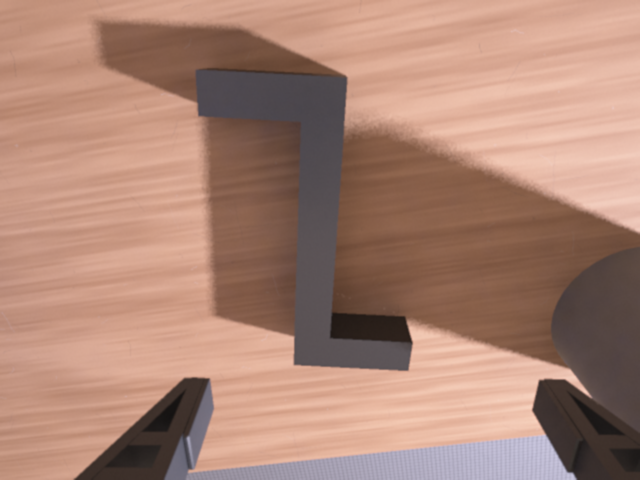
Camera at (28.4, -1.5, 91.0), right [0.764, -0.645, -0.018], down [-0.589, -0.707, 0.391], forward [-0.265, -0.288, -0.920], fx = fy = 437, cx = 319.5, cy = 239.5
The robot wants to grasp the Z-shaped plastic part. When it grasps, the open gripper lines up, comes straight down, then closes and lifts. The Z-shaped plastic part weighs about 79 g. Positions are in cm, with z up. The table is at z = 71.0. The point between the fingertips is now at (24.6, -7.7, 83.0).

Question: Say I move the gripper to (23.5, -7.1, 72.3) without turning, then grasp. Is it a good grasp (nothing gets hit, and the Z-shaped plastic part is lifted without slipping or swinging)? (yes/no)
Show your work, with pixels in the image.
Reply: Open fingertips: (242, 231) and (405, 231)
Their height above the table: 1.3 cm
Way in: clear.
The fingers overlap it by 1.0 cm from their tips.
Width at the pads: 1.7 cm
Once gripped, the pads press on it head-on.
Weight: about 79 g
Center of mass: (317, 231), 0.1 cm horizontally from the middle of where it's gripped
The pads can hold that.
Answer: yes

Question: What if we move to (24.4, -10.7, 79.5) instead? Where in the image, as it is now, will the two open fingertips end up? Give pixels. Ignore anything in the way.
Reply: (300, 374) and (529, 375)

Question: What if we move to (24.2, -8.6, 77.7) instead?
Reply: (259, 307) and (472, 307)

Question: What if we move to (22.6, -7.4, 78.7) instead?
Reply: (194, 324) and (419, 324)
